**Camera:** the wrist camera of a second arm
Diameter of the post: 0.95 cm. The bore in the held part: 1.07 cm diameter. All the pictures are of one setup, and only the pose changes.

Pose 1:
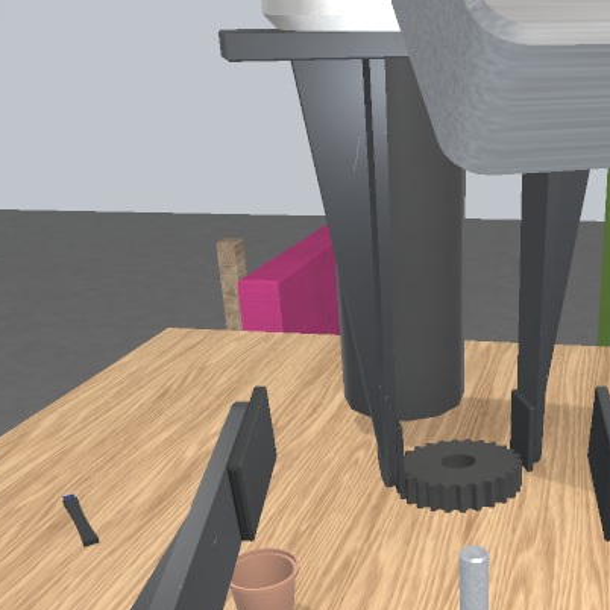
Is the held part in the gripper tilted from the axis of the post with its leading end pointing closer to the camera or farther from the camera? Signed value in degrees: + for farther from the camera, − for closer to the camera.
-5

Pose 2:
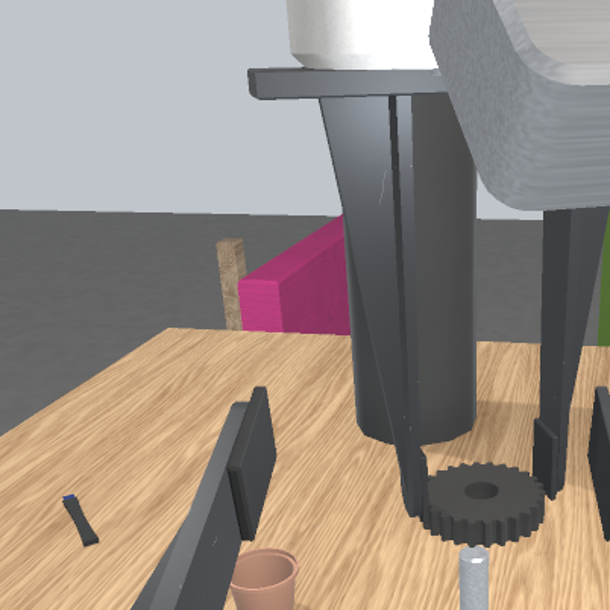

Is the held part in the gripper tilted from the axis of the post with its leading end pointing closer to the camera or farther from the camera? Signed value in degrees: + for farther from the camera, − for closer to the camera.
0

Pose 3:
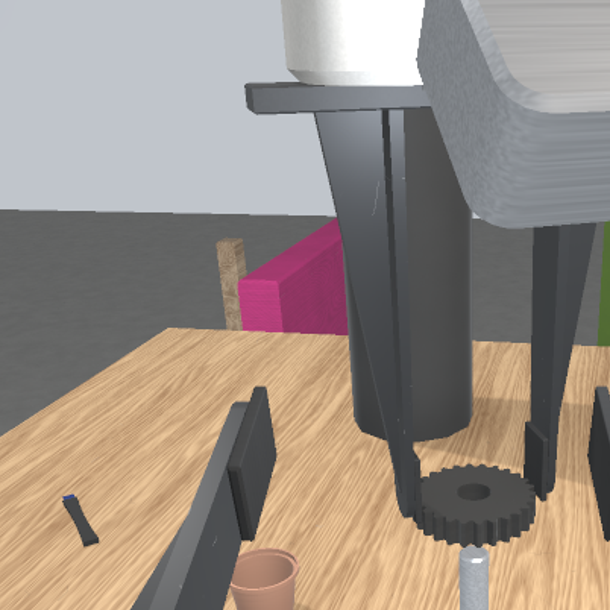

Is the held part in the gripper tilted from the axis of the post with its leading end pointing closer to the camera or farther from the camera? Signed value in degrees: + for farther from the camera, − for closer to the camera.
0
